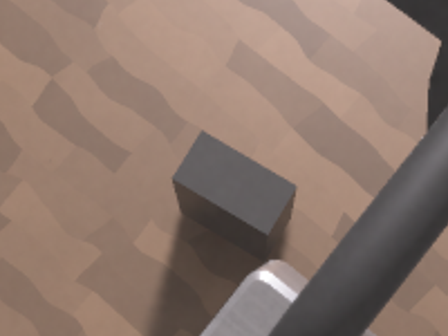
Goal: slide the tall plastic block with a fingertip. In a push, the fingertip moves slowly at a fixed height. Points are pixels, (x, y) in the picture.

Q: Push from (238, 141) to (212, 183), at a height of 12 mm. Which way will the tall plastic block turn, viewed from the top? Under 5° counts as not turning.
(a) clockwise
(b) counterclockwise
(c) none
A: b
